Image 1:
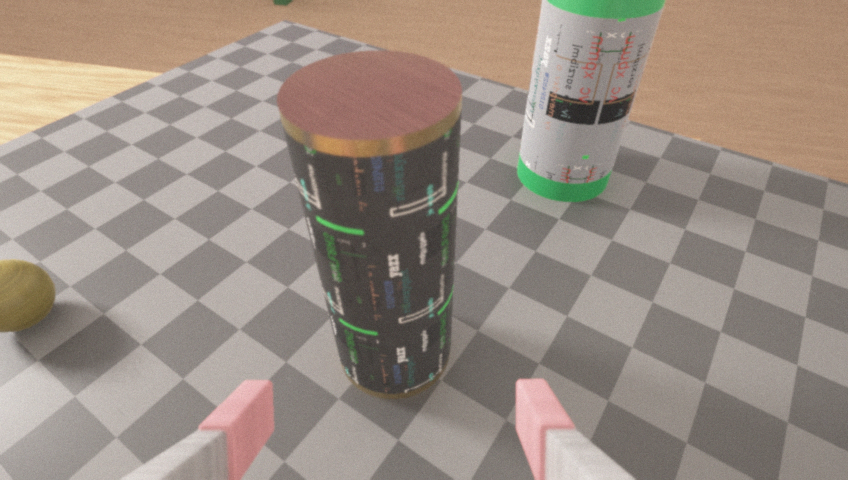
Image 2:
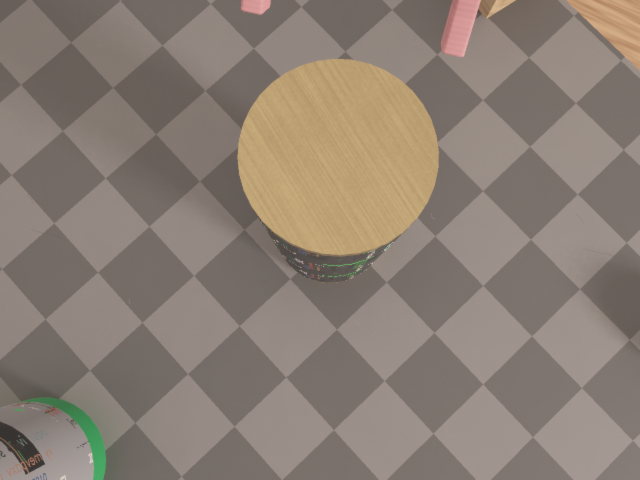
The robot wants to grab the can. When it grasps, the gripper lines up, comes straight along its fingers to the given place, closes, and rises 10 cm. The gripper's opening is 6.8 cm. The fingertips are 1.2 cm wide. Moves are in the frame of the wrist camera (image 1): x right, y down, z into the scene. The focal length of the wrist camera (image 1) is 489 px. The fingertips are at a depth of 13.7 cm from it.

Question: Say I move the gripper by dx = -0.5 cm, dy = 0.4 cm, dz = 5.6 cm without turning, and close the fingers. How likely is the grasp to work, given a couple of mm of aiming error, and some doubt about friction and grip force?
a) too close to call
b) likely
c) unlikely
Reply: c

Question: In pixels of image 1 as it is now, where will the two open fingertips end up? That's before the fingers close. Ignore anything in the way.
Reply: [306, 367] and [477, 366]

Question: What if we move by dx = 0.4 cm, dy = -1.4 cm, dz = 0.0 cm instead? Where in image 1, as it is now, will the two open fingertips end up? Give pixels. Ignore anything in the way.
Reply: [288, 356] and [531, 354]

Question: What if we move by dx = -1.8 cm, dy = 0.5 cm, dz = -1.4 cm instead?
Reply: [186, 445] and [456, 444]
